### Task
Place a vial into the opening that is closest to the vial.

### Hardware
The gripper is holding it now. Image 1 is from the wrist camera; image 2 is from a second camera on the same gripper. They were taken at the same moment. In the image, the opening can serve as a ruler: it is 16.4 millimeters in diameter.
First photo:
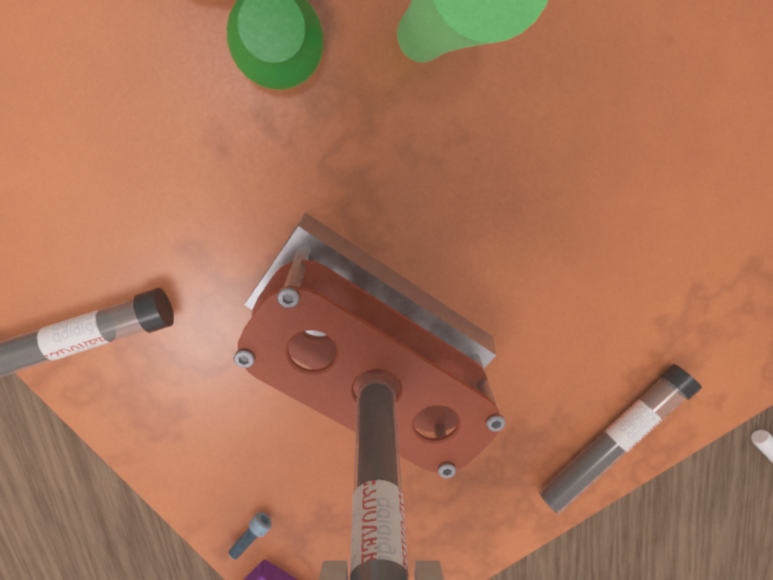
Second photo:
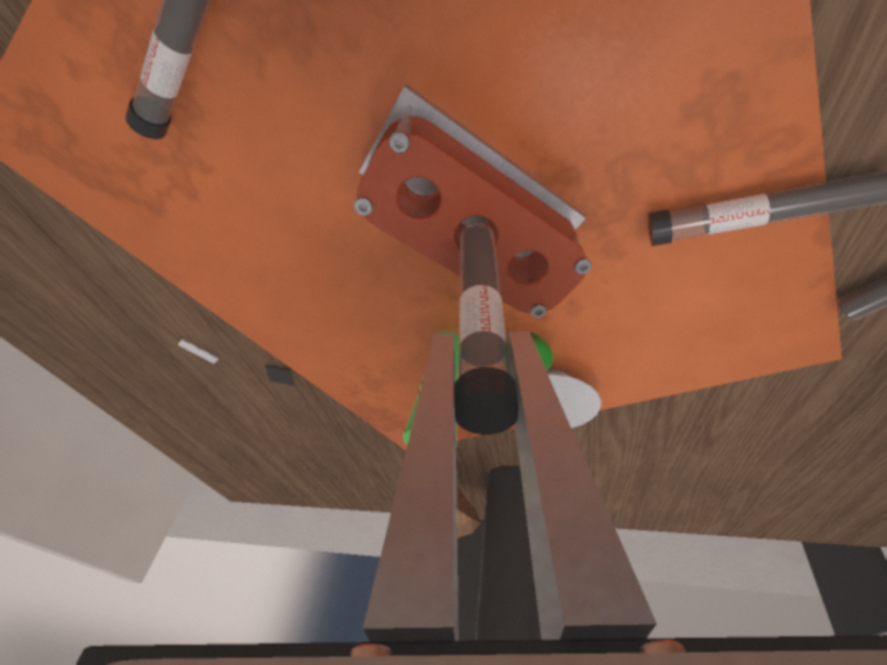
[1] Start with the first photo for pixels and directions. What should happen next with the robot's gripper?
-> It's lined up and straight, so push it straight in.

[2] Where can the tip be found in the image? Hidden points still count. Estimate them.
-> (376, 393)

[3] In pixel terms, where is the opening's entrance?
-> (376, 390)

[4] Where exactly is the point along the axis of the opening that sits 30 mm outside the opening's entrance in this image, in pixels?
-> (378, 453)

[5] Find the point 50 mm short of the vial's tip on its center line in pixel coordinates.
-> (378, 515)

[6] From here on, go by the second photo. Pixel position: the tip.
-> (477, 237)

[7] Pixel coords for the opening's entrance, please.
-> (476, 236)

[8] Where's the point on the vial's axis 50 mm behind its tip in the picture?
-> (481, 313)

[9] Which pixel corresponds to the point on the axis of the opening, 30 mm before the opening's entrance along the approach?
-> (478, 276)

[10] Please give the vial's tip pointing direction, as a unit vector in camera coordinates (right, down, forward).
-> [0.02, -0.65, 0.76]

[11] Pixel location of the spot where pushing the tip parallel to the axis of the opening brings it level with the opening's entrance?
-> (476, 235)

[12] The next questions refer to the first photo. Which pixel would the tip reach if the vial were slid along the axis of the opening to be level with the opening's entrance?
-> (376, 391)
